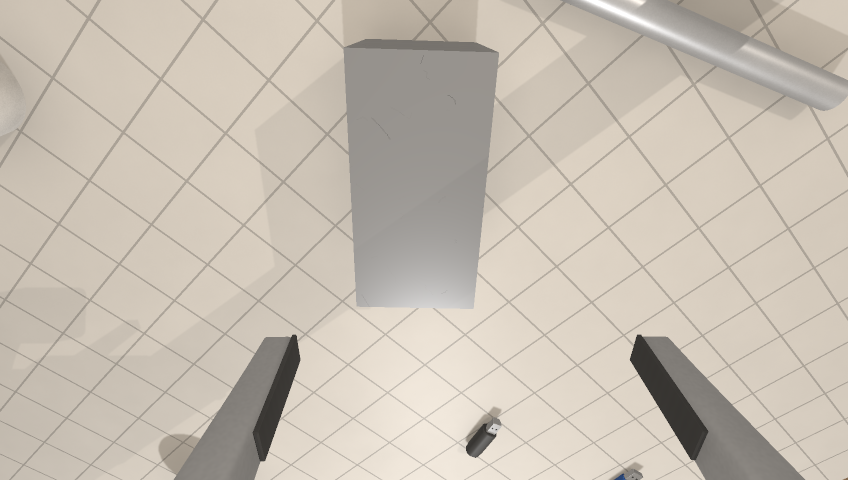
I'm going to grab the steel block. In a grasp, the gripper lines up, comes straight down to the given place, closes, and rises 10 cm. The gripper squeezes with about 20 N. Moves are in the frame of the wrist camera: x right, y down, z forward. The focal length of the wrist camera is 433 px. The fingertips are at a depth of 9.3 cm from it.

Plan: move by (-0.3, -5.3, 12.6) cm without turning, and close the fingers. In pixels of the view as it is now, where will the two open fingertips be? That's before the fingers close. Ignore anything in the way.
(364, 181) and (506, 181)

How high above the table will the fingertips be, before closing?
5.7 cm

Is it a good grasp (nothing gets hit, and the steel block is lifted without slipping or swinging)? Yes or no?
No
